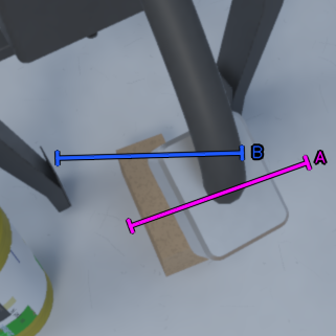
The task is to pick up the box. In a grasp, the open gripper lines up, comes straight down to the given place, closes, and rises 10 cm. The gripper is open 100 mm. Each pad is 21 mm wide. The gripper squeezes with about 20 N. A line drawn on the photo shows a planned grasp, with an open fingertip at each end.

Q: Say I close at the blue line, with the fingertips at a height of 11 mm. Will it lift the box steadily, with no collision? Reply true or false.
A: true
